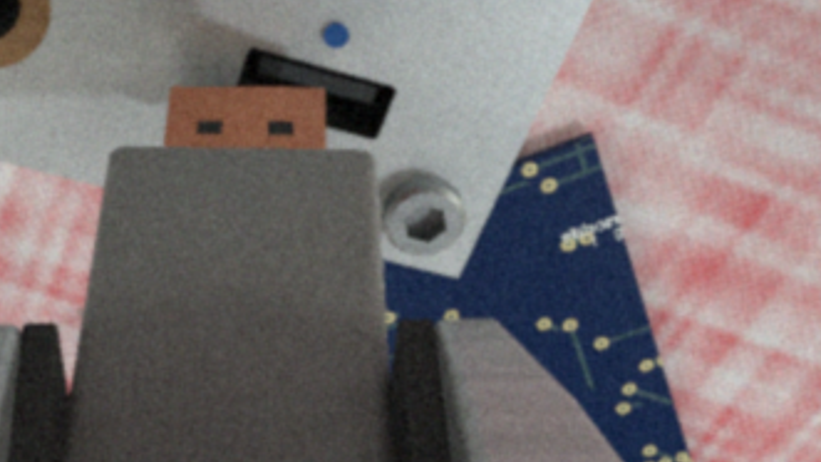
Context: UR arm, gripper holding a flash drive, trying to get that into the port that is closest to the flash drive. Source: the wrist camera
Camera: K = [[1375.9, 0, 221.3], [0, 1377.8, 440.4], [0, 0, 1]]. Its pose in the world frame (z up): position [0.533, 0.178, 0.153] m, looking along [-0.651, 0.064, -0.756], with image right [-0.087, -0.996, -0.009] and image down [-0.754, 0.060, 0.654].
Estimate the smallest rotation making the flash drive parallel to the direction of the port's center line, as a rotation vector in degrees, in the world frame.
[2, 6, 0]
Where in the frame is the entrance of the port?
(314, 94)
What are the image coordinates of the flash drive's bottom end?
(247, 110)
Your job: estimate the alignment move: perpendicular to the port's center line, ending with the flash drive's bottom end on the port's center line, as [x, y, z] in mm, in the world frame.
[-0.7, -5.4, 0.0]
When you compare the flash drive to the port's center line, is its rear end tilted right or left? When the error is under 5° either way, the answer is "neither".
neither
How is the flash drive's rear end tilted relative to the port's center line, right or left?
Left
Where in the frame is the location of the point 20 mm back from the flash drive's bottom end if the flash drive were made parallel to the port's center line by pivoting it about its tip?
(248, 250)
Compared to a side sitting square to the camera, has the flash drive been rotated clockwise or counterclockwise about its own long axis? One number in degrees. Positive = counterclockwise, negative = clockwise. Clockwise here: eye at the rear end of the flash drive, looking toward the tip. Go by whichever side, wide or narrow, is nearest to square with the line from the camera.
+3
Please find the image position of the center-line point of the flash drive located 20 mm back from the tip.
(238, 275)
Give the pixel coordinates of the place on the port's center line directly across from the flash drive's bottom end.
(316, 113)
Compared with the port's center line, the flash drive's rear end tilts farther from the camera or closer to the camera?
Farther
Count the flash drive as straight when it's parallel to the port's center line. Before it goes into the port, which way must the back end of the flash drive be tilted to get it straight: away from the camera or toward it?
The back end must be tilted 6° toward the camera.
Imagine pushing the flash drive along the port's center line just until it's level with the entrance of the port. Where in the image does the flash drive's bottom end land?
(247, 91)
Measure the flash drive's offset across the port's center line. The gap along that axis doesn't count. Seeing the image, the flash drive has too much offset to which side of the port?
The left
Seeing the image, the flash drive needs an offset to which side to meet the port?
The right
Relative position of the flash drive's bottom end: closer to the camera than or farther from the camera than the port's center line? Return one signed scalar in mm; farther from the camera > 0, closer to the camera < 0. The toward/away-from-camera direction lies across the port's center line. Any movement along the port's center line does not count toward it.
-0.6
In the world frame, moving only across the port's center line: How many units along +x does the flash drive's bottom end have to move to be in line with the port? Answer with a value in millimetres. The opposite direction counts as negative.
-0.7
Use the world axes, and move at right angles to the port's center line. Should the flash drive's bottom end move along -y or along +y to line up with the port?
-y
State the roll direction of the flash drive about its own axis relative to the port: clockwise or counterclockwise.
Counterclockwise
